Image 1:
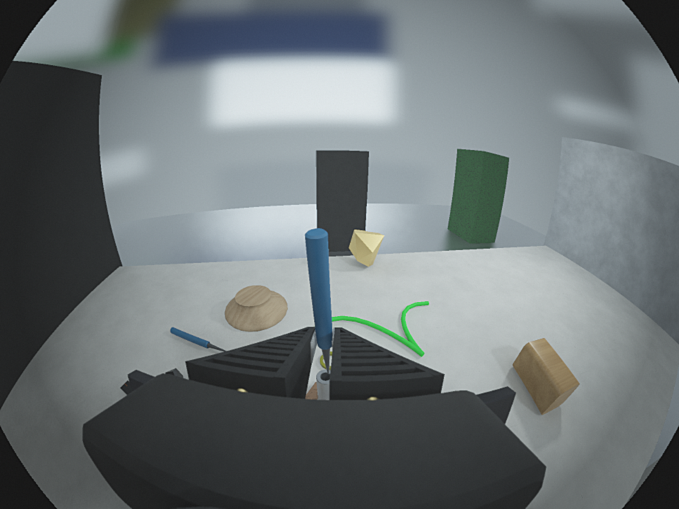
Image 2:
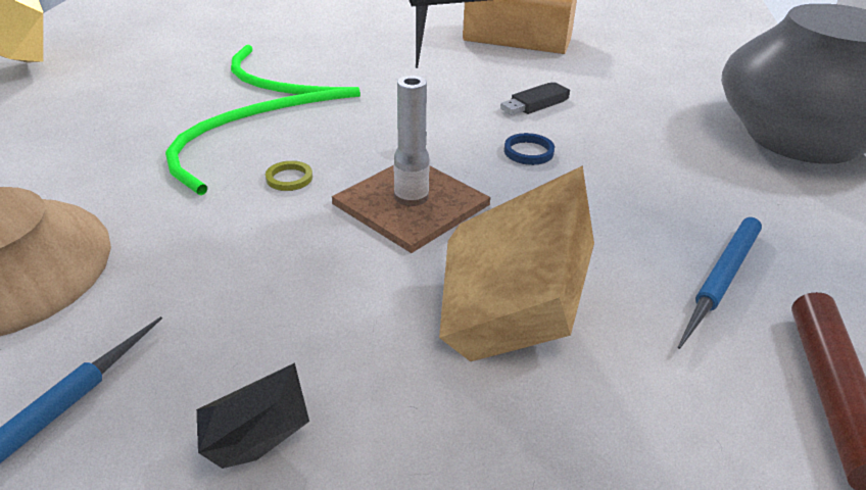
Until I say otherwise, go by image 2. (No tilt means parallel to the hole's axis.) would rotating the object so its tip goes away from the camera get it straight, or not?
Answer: no
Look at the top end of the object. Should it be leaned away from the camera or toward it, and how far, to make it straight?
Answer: Away from the camera, 3 degrees
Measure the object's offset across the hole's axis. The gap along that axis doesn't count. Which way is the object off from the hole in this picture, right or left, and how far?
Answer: Right, 2 mm
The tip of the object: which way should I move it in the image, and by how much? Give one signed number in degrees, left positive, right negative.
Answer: -4°
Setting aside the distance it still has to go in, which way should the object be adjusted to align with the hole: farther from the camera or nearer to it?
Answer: Nearer
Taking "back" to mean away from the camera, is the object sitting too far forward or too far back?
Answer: too far back
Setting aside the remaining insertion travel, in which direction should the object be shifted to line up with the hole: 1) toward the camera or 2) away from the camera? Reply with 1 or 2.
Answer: 1
